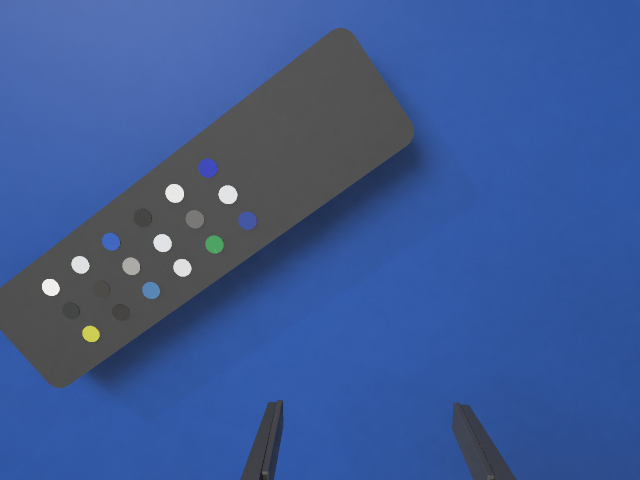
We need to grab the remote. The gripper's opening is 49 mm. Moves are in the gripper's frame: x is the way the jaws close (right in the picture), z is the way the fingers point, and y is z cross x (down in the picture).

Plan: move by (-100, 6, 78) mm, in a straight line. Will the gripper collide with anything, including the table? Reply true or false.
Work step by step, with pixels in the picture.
Path of the gripper's tip: (367, 413) to (141, 323)
Height above the table: 68 mm to -10 mm
After 81 mm, a finger hits the remote at (135, 337).
Answer: true

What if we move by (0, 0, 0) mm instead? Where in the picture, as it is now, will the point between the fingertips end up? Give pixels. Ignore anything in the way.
(367, 413)

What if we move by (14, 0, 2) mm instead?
(412, 410)

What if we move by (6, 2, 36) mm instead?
(376, 361)
